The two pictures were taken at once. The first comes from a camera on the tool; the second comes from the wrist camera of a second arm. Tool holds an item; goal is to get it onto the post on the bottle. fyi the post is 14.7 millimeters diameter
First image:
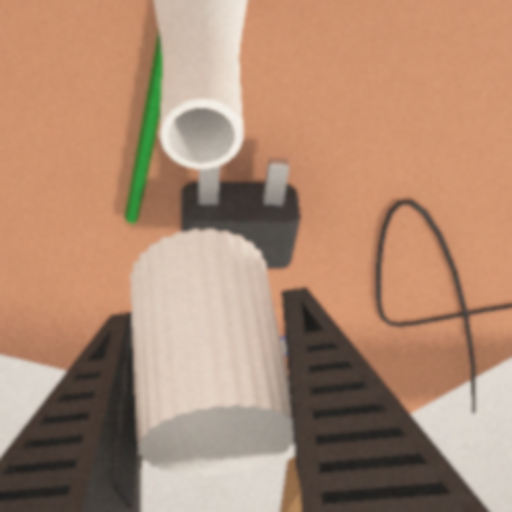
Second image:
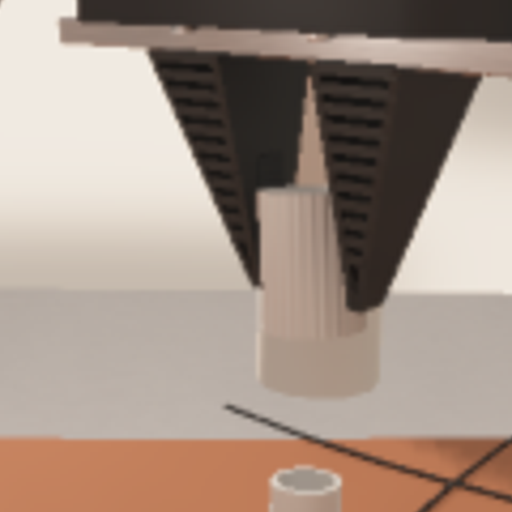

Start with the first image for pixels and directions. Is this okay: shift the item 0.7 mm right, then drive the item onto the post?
Not yet. Tilt the item's rear end 5 deg left, pivoting on its leading end. Then make that move, and guide it straight on.

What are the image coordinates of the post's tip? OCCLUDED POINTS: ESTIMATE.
(201, 136)

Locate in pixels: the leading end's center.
(198, 278)

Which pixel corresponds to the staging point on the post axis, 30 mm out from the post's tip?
(202, 267)

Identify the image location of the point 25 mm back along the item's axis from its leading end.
(216, 426)

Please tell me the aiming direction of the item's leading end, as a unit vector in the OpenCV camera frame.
[-0.10, -0.84, 0.54]

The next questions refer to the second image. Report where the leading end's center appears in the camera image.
(314, 329)

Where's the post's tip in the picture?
(306, 480)

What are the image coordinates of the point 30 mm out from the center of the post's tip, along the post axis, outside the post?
(312, 339)

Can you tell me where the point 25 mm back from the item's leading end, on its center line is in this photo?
(311, 202)

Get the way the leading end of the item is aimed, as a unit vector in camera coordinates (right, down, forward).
[0.03, 0.98, 0.17]

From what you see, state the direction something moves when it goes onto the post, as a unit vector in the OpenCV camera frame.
[-0.04, 0.97, 0.23]

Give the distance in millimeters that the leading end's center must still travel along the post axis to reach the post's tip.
32.2 mm

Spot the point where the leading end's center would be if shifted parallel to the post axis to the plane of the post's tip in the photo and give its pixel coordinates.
(308, 481)

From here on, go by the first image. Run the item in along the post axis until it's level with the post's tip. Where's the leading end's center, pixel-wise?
(197, 136)

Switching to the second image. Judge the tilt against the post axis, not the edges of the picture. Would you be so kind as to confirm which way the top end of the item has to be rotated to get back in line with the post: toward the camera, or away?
Toward
